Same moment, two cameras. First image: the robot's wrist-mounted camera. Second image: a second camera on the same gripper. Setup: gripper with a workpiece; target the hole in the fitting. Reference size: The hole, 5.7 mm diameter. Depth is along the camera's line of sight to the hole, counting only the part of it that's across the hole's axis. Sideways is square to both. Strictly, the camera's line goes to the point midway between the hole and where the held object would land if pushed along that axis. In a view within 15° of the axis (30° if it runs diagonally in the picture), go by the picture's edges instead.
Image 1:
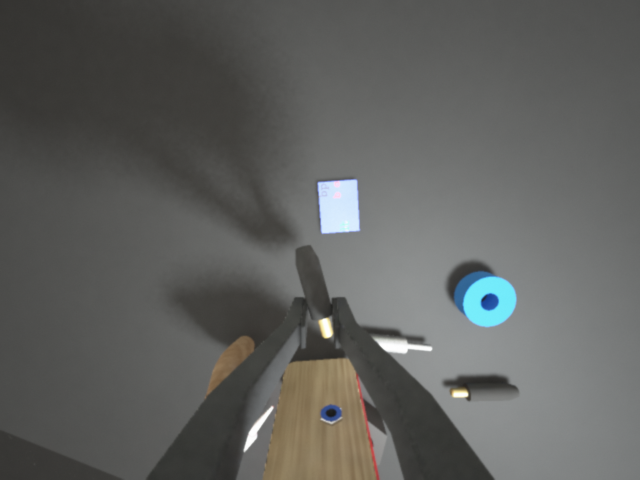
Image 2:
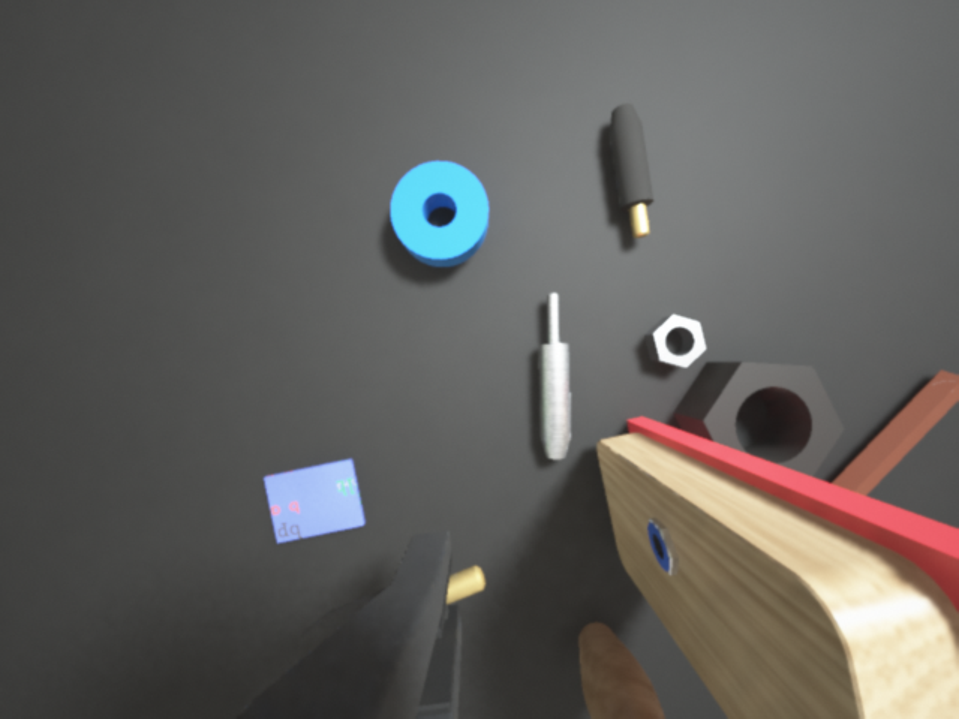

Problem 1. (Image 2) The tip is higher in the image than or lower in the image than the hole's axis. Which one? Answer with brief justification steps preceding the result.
Tip at [482, 576], hole at [658, 546]
Gap along the axis ≈ 42.5 mm
Pushed straight in, it lands at [656, 540]
Its miss has a component of 6.7 px up in the image
Scale that way ≈ 4.81 px/mm
Offset = 6.7 / 4.81 = 1.4 mm
Final answer: higher

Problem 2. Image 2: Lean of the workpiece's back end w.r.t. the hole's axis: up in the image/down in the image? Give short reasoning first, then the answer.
Tip at [482, 576]
30 mm back along its center line: [365, 623]
If it were straight, that would be at [359, 601]
The difference has a component of 22.8 px down in the image
At about 4.85 px/mm, that's 22.8 / 4.85 = 4.7 mm
Its back end leans asin(4.7 / 30) = 9° that way, so its tip points up in the image
Final answer: down

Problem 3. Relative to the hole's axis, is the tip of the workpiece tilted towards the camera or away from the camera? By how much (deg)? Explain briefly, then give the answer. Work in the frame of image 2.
If it were straight, the workpiece would be seen about 95° from end-on
It's seen about 100° from end-on
Its back end leans 100 - 95 = 5° away from the camera, so its tip points towards the camera
Final answer: towards, 5 degrees

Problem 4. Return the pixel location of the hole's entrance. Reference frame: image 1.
[331, 412]

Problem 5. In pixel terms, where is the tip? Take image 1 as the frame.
[327, 335]

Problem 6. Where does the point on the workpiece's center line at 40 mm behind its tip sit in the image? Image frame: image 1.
[306, 257]

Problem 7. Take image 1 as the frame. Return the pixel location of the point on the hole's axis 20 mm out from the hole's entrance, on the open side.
[328, 377]

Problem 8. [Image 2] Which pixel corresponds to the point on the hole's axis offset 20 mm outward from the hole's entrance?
[575, 563]

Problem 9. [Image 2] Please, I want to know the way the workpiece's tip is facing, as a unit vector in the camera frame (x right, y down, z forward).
[0.93, -0.38, -0.01]

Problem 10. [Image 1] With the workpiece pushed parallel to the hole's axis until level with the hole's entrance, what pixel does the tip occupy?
[334, 412]
